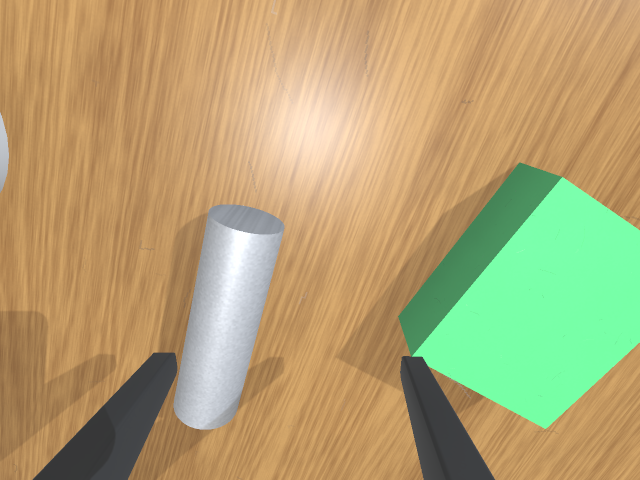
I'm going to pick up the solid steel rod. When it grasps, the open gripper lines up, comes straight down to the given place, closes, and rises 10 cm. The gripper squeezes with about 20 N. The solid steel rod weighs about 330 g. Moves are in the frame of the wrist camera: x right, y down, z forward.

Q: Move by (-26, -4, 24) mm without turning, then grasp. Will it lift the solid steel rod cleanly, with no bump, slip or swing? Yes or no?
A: No
